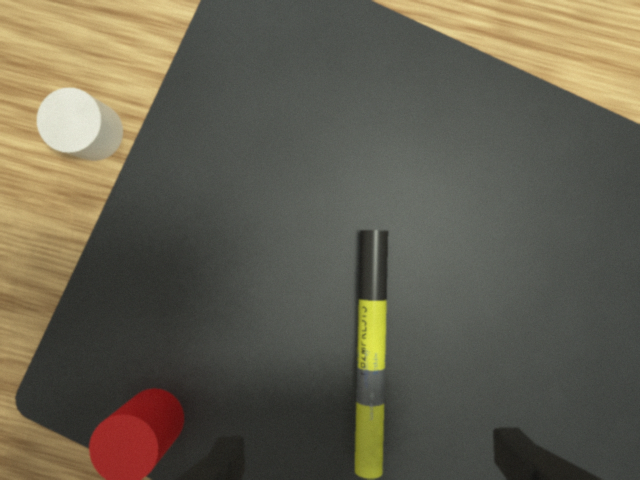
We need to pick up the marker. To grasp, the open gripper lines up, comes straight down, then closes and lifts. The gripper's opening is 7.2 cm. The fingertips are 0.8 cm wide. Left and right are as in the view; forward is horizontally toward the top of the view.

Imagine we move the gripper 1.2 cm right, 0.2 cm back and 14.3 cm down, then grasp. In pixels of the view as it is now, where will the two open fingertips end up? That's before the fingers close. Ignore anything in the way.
[308, 350] and [431, 346]

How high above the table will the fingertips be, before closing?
0.6 cm

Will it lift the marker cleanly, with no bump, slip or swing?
Yes.

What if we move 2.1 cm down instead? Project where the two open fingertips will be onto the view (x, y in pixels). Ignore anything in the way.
[255, 426] and [472, 419]

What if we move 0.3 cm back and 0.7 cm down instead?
[249, 454] and [484, 447]
